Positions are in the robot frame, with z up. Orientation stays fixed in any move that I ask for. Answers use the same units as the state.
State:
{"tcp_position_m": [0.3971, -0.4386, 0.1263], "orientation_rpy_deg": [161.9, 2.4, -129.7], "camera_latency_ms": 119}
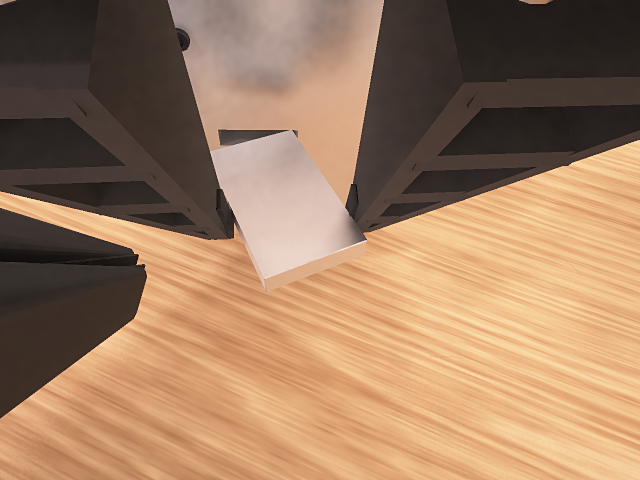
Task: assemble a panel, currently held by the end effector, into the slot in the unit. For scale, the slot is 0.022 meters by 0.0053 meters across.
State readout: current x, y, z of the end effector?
[0.3971, -0.4386, 0.1263]
